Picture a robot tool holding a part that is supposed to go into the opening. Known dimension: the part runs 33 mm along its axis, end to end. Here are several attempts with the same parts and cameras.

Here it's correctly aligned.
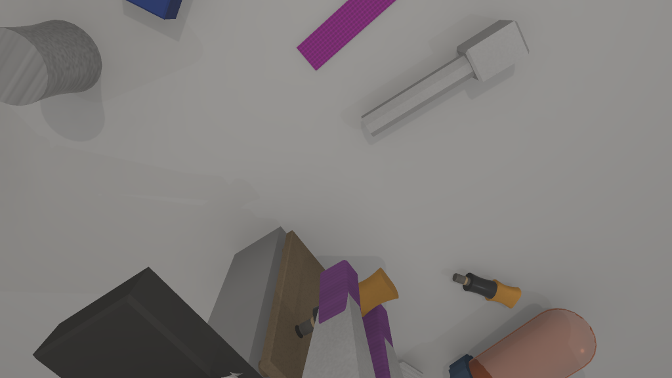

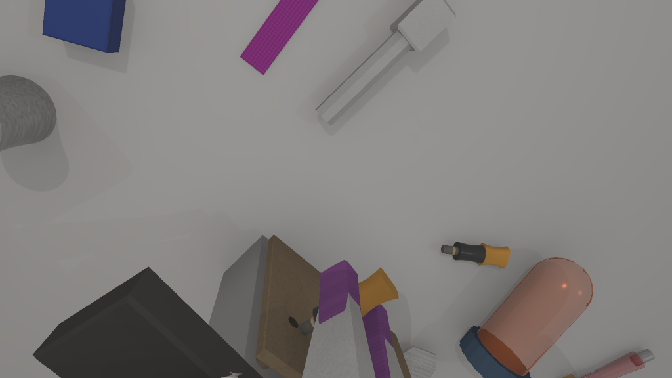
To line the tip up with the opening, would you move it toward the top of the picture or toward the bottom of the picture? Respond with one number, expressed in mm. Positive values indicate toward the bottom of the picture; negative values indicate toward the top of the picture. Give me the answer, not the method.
-3.8
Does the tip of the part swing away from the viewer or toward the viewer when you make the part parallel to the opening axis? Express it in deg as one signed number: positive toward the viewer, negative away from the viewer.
+1.2
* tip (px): (302, 329)

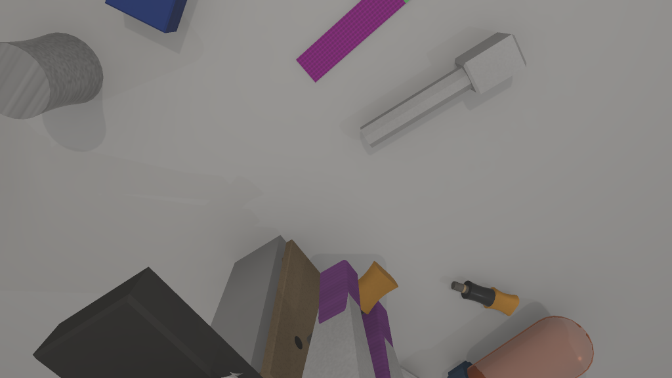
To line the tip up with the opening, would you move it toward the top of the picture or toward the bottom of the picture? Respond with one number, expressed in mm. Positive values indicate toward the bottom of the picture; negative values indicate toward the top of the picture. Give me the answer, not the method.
-1.8
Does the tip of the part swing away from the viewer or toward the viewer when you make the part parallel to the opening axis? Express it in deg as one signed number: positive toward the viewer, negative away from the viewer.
-2.1
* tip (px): (310, 342)

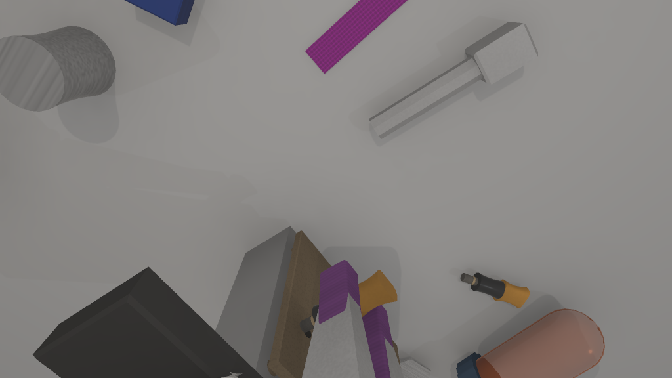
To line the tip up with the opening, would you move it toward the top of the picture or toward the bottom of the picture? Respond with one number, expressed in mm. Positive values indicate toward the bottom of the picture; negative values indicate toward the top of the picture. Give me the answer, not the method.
+2.0
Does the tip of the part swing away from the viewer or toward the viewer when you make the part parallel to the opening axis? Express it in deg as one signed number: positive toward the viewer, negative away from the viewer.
+4.4
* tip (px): (303, 326)

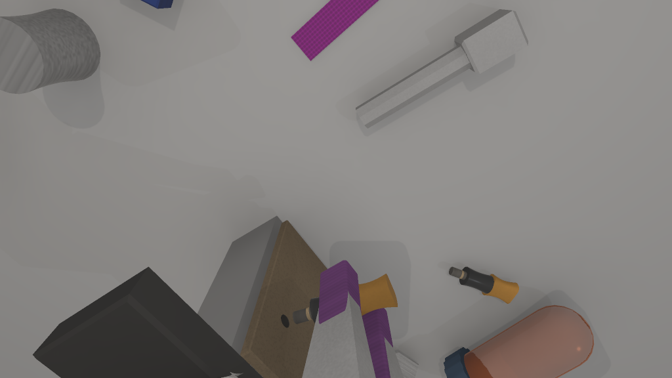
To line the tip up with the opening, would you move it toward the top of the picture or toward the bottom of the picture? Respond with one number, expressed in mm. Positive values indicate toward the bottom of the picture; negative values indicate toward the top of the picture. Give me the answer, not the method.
-0.5
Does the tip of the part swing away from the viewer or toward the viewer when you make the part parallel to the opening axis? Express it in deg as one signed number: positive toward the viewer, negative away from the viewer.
-6.4
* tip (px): (295, 317)

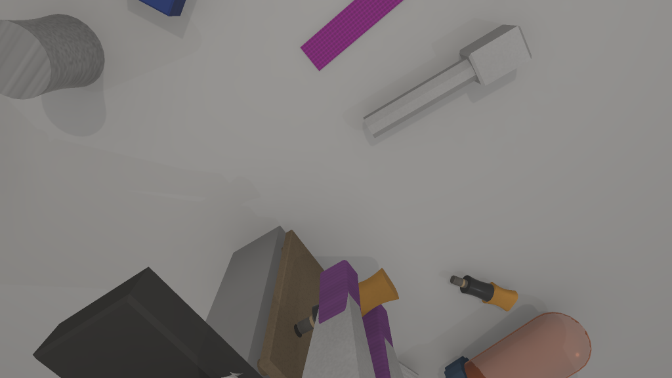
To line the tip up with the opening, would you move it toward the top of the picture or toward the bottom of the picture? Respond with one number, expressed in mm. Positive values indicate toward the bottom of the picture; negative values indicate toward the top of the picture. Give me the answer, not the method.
+0.4
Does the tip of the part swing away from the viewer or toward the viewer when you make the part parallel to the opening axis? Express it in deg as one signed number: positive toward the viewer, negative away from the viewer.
-2.1
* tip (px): (300, 328)
